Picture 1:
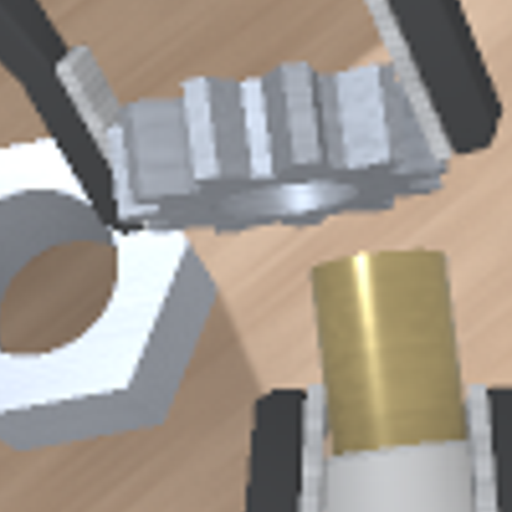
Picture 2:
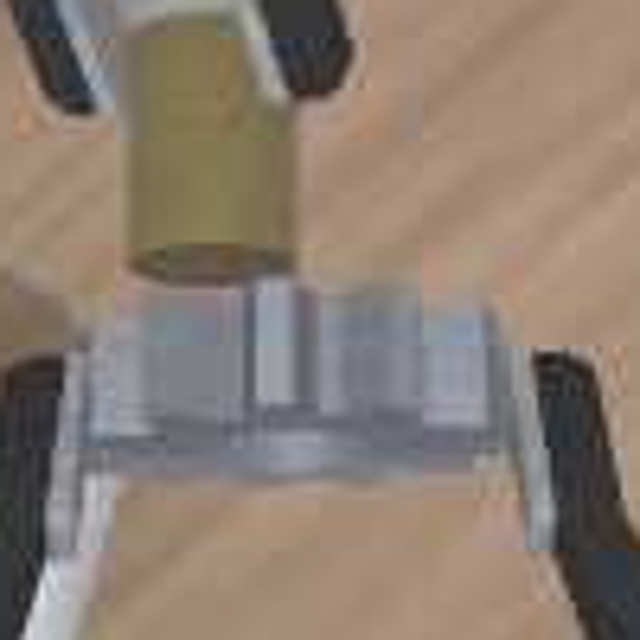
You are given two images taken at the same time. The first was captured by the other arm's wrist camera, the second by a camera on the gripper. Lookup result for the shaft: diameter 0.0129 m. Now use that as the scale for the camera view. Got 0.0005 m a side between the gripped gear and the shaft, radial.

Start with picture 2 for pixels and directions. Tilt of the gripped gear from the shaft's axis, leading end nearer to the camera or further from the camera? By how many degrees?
1° further
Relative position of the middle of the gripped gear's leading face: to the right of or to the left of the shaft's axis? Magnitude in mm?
6 mm right
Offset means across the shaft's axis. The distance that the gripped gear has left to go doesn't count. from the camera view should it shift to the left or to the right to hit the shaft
to the left
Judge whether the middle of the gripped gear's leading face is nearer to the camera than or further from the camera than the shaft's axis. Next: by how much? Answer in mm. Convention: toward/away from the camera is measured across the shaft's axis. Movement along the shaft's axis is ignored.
5 mm nearer
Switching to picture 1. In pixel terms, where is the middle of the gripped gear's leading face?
[285, 200]
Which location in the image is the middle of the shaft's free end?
[377, 263]
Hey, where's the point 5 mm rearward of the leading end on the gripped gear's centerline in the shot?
[278, 147]
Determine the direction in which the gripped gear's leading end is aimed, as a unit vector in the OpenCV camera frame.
[0.13, 0.99, -0.03]
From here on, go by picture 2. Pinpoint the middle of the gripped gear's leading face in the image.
[297, 337]
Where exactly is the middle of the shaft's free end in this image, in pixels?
[213, 267]
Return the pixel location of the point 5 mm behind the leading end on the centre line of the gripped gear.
[297, 404]
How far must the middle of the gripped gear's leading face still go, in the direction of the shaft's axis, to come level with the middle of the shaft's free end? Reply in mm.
7 mm
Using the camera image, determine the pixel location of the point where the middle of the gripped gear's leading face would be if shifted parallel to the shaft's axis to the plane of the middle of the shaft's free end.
[296, 248]
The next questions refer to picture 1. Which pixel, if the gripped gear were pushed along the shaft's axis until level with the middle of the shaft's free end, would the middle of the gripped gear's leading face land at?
[293, 271]
